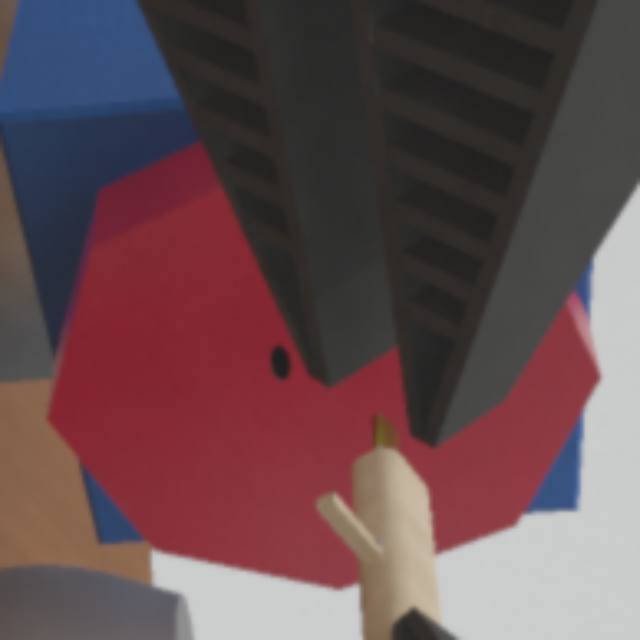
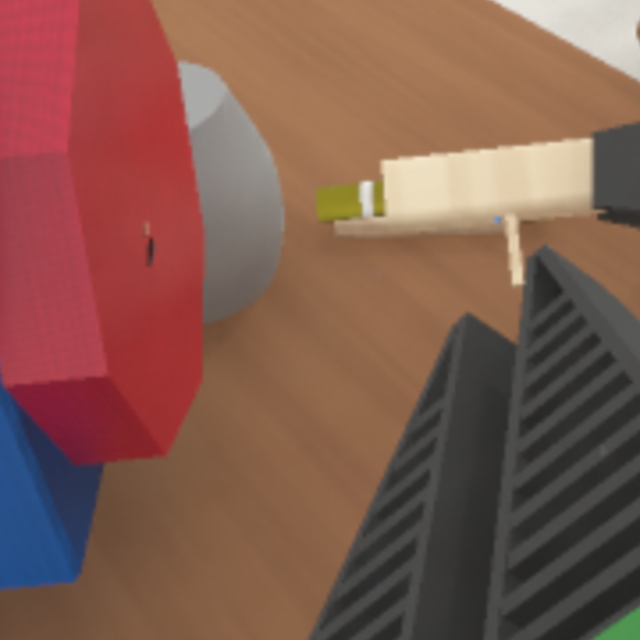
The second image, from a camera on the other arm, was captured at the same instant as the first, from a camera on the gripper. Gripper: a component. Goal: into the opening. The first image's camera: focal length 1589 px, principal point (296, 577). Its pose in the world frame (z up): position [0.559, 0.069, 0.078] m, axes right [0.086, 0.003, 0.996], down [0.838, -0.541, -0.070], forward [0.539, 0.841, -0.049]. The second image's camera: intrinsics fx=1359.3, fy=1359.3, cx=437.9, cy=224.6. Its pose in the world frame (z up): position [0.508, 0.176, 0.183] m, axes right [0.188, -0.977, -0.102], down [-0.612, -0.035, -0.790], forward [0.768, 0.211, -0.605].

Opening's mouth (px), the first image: (280, 363)
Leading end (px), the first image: (385, 427)
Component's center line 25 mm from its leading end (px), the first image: (399, 587)
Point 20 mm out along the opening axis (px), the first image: (281, 466)
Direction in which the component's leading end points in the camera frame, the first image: [-0.02, -0.71, 0.70]
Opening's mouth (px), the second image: (150, 252)
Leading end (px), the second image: (317, 205)
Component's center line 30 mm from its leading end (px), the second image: (548, 180)
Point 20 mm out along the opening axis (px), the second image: (290, 237)
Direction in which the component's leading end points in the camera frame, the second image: [-0.99, 0.10, 0.04]
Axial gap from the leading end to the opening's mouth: 26.2 mm
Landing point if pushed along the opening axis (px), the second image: (118, 225)
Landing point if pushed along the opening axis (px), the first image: (373, 290)

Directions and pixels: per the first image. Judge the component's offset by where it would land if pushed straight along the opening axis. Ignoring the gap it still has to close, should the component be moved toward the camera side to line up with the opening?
No

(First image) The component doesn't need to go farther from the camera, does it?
Yes, it does.

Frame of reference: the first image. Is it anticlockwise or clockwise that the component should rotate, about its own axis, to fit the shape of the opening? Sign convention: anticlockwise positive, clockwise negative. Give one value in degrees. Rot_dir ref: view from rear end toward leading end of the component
-28.0

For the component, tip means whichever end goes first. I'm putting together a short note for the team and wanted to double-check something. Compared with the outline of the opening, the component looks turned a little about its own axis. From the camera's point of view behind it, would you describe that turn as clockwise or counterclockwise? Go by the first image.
Counterclockwise

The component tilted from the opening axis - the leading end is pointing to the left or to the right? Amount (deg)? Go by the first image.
Left, 0.1 degrees

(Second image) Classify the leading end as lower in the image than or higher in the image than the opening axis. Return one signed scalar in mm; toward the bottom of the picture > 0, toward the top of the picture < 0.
-4.0
